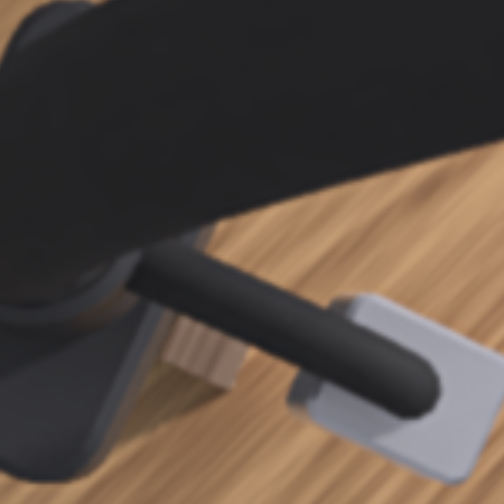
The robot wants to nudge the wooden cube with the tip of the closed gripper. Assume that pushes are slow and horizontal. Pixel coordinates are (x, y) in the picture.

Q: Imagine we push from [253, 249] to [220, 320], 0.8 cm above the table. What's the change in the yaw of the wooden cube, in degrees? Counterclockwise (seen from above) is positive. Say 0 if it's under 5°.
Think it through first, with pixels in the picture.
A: In the picture, it goes mostly down.
The center of mass is at [211, 340].
The push's line passes through the center of mass.
Pushing down, through the center of mass, slides it with almost no turn.
Answer: 0
